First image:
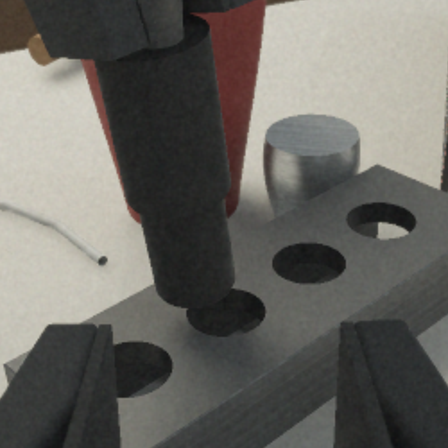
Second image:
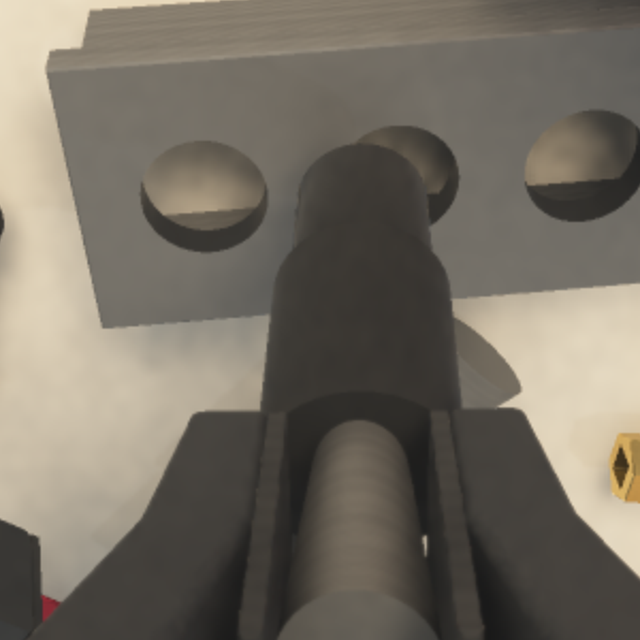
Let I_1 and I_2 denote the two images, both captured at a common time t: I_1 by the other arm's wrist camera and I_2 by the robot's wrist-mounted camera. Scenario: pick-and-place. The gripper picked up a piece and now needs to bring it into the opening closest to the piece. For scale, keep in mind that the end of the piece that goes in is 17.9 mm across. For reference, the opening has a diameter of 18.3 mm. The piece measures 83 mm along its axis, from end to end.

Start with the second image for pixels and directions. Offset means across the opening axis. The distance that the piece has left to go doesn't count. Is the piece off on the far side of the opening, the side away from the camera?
No
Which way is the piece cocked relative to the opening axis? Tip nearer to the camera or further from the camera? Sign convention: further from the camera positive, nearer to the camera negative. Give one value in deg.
2
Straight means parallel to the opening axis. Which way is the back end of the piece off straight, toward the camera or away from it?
Toward the camera, by 2°.
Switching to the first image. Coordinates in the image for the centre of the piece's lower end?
(196, 283)
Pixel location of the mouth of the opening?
(226, 311)
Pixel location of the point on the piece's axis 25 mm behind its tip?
(178, 187)
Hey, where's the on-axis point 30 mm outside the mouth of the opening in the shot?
(220, 197)
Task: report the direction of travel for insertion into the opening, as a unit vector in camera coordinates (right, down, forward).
[0.04, 0.79, 0.62]
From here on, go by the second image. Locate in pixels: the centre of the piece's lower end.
(362, 200)
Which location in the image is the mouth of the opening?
(396, 183)
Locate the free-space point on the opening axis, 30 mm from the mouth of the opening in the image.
(423, 300)
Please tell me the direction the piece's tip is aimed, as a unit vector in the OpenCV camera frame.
[0.00, -0.62, 0.78]
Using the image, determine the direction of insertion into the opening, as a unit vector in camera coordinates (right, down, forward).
[-0.09, -0.64, 0.77]
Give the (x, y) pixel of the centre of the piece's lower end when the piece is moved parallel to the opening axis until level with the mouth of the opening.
(356, 167)
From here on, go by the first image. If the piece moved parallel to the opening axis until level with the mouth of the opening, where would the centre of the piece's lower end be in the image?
(198, 316)
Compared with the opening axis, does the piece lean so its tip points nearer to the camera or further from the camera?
Further
